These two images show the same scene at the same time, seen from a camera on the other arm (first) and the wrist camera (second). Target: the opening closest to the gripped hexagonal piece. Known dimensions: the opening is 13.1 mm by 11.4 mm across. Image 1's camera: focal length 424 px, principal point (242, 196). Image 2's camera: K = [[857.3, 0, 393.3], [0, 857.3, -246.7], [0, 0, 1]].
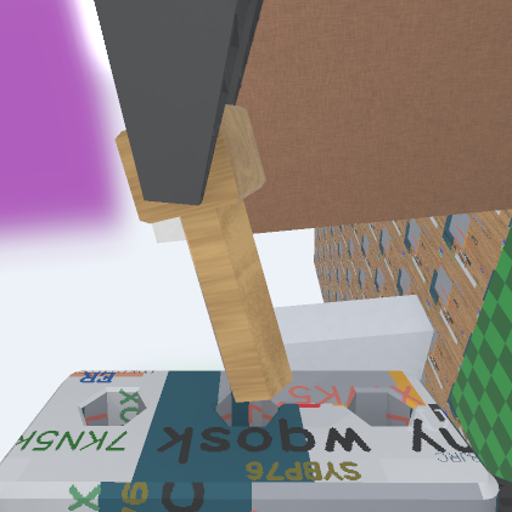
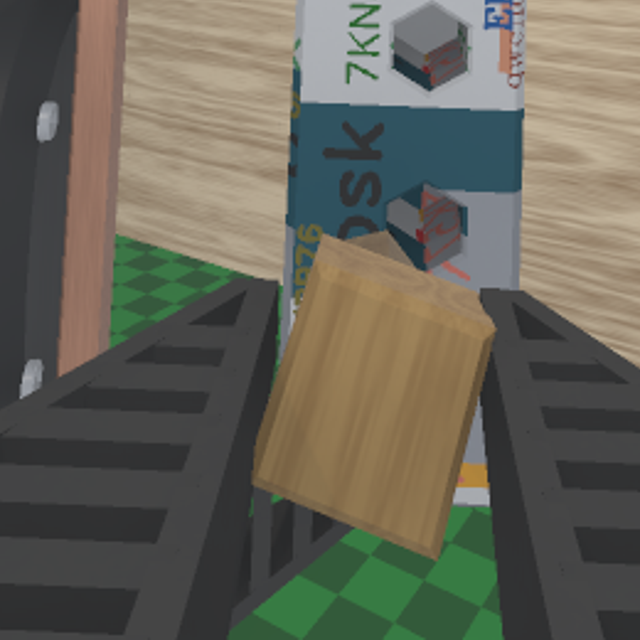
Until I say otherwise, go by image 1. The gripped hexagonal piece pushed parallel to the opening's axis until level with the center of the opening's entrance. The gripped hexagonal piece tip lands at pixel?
(260, 430)
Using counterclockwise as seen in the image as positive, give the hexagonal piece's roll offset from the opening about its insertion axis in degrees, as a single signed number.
-17
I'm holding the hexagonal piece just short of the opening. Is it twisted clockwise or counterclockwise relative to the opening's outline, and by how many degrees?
Clockwise, 17 degrees.
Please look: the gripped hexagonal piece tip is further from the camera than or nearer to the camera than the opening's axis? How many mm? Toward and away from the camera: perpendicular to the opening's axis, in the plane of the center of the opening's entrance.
nearer, 7.4 mm
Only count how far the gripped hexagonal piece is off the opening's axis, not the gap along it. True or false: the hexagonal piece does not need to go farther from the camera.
False
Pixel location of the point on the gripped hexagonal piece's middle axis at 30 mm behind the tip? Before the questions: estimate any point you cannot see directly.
(214, 223)
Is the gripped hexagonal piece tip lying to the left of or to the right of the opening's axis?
right
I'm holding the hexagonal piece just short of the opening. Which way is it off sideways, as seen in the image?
Right.
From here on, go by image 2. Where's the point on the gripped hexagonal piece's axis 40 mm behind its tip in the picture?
(373, 373)
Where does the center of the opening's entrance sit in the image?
(424, 230)
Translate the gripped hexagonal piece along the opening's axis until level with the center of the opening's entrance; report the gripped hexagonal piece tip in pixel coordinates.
(374, 245)
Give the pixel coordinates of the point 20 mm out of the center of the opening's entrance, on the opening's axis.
(429, 304)
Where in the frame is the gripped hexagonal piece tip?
(372, 277)
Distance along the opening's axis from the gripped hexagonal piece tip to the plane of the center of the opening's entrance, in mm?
9.2 mm
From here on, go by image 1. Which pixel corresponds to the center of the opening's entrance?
(246, 405)
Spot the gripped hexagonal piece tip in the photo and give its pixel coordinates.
(260, 382)
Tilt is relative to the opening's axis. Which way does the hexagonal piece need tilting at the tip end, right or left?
Left
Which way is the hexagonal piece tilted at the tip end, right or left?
Right
